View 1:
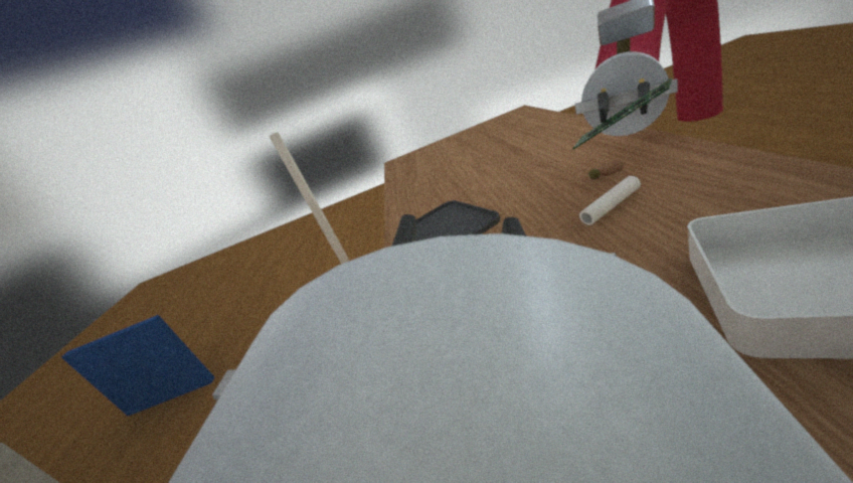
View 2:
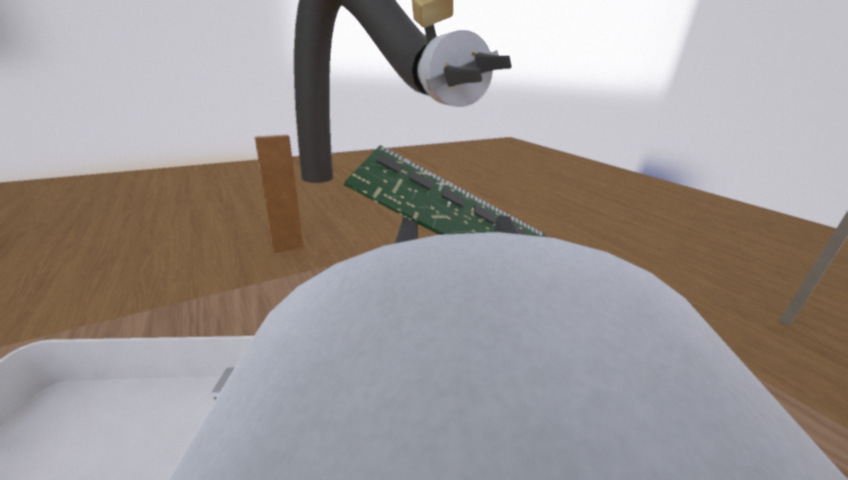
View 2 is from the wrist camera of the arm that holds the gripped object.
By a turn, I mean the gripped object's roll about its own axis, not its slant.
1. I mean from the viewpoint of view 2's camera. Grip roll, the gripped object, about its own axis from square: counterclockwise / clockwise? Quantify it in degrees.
26.0° clockwise
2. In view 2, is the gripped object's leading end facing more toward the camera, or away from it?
Away
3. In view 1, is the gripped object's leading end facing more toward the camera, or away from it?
Toward
